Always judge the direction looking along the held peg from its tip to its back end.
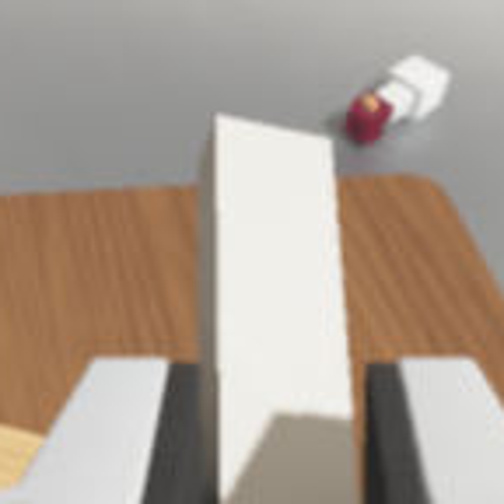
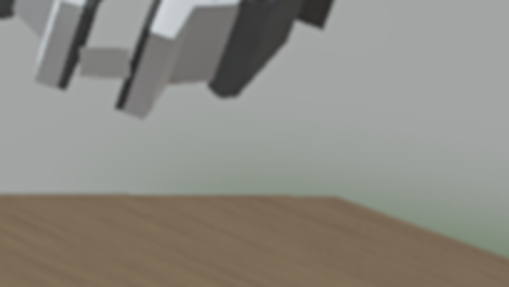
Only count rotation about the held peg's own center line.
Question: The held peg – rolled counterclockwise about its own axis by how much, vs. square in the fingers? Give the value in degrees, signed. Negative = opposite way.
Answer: 19
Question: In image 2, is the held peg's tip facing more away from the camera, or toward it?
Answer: toward
